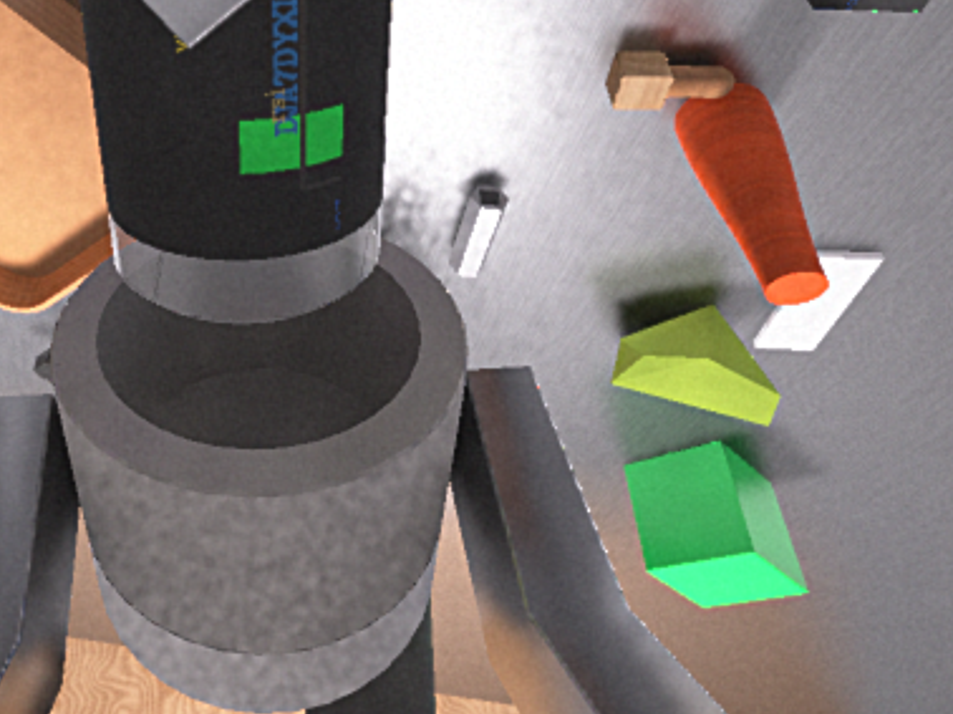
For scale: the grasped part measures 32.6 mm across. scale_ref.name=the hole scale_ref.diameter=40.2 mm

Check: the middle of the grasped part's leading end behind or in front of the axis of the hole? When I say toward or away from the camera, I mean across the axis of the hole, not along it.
behind
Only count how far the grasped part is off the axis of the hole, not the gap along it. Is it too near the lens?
No
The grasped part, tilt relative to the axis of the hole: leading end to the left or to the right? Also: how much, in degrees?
0°
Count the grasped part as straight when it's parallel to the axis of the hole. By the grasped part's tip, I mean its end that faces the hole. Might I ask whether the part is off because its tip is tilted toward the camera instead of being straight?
Yes
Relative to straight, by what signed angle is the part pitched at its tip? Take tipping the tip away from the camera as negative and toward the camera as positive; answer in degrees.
+4°
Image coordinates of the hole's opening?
(257, 321)
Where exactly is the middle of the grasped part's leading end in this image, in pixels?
(246, 254)
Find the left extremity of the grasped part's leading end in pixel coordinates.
(132, 258)
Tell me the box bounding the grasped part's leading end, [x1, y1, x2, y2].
[132, 201, 362, 323]
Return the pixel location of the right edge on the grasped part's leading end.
(361, 250)
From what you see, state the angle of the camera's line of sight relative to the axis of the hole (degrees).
49°
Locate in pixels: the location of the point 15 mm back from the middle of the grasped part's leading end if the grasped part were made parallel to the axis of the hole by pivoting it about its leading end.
(242, 148)
